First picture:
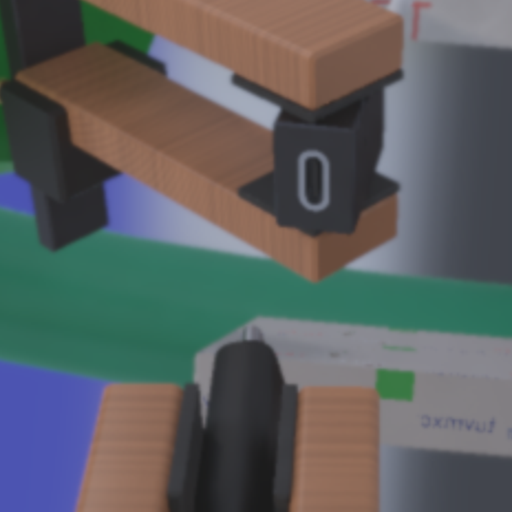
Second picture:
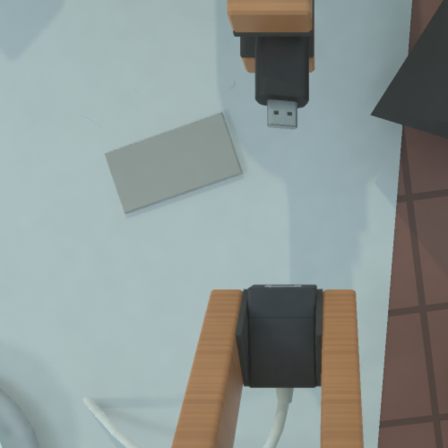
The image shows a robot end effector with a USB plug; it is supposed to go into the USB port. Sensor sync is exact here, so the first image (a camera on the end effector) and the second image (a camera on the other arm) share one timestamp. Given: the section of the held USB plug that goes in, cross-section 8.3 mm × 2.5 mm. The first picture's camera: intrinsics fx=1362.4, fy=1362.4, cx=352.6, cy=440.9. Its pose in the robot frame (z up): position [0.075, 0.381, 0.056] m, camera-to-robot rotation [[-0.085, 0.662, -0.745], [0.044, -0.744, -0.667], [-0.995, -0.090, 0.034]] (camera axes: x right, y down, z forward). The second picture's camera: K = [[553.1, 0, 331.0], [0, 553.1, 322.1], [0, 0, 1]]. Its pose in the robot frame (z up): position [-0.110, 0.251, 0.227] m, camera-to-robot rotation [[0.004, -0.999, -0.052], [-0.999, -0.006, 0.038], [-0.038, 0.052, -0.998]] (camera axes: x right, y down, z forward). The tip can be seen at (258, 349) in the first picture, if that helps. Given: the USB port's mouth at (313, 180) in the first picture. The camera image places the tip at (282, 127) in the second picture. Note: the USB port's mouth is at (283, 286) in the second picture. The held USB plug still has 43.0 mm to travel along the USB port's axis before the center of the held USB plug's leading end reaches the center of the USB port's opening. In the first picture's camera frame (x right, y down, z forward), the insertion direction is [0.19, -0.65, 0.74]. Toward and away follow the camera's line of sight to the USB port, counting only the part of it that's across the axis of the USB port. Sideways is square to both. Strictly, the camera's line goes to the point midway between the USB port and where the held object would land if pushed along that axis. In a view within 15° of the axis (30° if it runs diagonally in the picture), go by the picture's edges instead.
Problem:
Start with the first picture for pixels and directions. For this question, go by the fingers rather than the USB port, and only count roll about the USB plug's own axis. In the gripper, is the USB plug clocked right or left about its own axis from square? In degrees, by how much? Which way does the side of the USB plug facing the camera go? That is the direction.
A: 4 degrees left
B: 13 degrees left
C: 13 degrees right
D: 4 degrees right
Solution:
B
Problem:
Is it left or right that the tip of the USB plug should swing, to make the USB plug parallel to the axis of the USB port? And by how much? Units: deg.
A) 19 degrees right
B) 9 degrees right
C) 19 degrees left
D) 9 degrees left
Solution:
B
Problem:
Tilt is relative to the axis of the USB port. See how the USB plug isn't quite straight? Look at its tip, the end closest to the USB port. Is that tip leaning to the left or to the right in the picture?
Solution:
Left
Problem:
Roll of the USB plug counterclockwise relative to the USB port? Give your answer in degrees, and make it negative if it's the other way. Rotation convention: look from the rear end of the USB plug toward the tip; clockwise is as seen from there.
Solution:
+13
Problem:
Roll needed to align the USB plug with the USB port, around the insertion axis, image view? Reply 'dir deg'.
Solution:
cw 13
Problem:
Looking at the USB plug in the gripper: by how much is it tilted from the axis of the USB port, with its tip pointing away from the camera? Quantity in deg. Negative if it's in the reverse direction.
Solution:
+4
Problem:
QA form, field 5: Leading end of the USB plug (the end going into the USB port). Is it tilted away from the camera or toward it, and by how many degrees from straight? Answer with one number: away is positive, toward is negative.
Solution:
4°
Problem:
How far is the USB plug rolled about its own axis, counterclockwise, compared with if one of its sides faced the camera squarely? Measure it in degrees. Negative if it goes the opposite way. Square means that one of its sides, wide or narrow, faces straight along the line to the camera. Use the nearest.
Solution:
+20
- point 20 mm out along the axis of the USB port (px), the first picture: (285, 251)
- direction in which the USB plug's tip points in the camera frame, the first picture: [0.01, -0.66, 0.75]
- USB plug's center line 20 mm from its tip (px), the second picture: (282, 54)
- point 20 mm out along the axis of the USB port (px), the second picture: (282, 213)
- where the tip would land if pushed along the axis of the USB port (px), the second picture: (284, 285)
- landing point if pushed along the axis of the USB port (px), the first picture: (324, 182)
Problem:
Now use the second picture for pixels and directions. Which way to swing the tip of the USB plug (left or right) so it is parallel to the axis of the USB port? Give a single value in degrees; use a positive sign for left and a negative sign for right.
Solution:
-1
